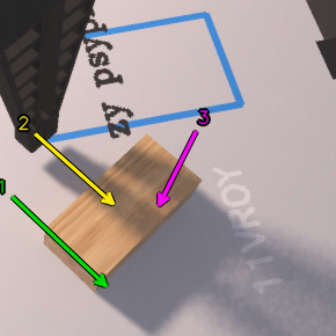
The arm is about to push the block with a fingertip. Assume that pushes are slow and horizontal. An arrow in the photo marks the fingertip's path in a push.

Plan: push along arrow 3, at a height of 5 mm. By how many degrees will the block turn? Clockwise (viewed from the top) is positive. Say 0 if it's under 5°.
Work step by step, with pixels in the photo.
The push goes from (195, 132) to (159, 204).
In the photo, it goes mostly down.
The center of mass is at (120, 212). Projected to the push's height, it's at (119, 216).
The push's line passes right of the center of mass.
Pushing down, right of the center of mass, turns it clockwise.
Answer: 9
